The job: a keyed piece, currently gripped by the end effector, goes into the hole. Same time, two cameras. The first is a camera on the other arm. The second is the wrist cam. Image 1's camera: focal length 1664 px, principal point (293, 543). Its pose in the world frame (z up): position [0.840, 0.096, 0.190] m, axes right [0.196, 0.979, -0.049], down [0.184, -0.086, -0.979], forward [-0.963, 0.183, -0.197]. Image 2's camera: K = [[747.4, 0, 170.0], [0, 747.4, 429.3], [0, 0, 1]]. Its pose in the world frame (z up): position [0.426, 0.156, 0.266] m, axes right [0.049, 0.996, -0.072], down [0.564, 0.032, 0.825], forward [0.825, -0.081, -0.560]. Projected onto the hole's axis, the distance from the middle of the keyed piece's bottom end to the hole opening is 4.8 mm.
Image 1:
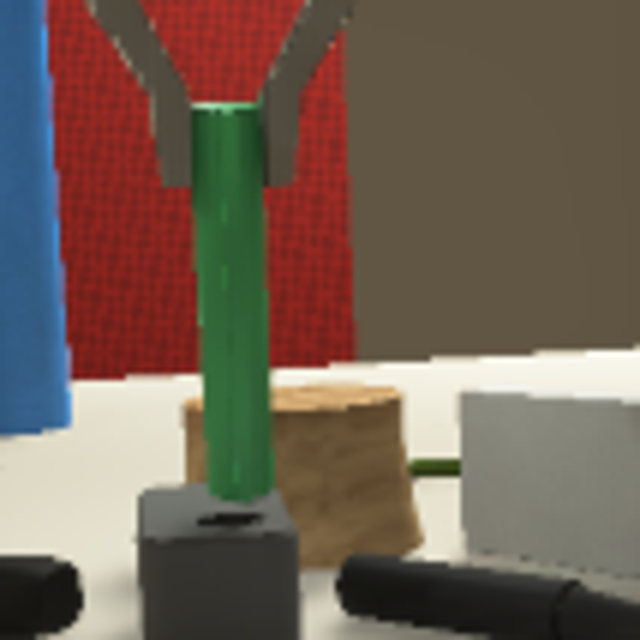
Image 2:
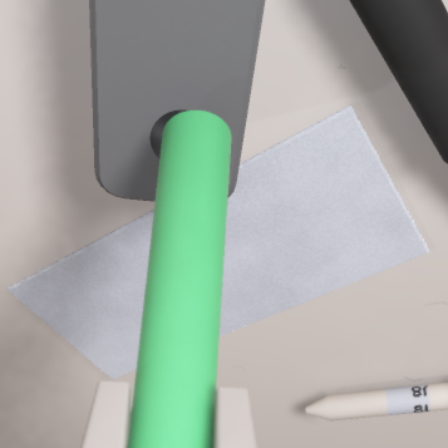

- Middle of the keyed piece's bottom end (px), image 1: (241, 490)
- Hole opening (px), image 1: (230, 519)
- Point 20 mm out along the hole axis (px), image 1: (225, 418)
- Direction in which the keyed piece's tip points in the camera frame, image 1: [0.03, 0.93, 0.36]
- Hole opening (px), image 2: (183, 140)
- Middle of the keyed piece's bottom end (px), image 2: (197, 135)
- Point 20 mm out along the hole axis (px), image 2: (177, 204)
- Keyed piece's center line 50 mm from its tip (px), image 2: (177, 355)
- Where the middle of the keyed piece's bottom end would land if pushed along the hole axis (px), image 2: (198, 121)
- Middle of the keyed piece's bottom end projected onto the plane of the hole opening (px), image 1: (242, 514)
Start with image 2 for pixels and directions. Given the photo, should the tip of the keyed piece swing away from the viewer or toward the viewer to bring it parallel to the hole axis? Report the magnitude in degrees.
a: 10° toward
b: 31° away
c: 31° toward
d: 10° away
d
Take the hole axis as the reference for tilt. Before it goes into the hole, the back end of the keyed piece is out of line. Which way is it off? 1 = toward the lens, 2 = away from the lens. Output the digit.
2
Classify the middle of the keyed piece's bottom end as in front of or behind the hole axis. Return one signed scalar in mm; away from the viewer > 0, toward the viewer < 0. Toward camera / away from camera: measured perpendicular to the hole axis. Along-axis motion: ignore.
-4.7
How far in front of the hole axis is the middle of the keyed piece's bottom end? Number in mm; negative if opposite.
4.7
